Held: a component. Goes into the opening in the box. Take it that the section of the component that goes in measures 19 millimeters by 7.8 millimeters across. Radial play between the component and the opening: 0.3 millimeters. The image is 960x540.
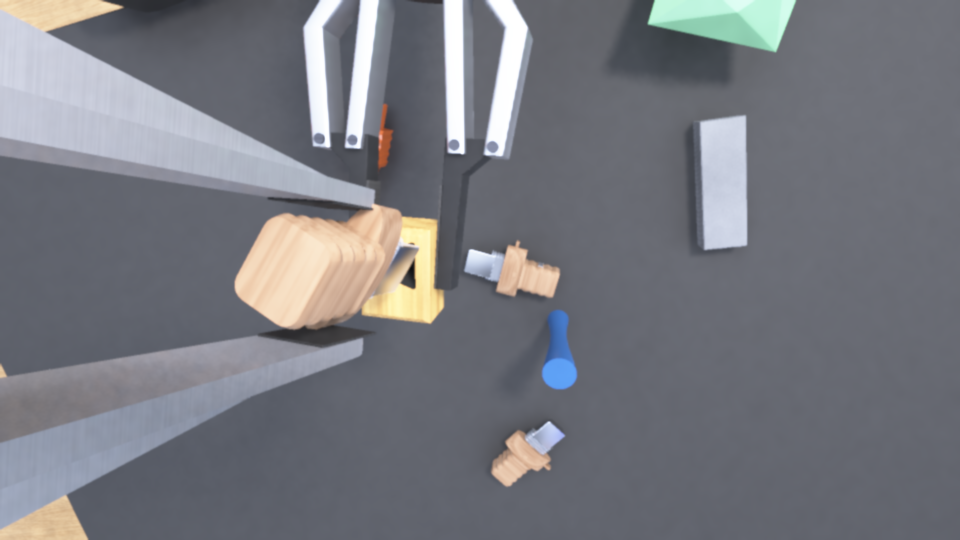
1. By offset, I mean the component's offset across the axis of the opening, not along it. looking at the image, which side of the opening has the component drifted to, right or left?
right
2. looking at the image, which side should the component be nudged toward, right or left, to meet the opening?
left
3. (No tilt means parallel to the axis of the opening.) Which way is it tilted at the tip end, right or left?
left
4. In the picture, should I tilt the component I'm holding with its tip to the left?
No
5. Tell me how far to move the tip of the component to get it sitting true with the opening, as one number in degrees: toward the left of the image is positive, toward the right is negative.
-2°
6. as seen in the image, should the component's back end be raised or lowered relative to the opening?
it should be lowered.
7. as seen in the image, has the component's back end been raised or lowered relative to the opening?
it's been raised.
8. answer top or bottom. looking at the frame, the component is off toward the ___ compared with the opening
top
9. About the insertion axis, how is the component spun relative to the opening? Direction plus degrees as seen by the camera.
CW 26°
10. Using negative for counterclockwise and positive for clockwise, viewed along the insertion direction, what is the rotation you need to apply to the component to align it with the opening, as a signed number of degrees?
-26°
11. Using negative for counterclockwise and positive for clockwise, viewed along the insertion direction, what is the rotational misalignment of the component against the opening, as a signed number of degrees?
+26°
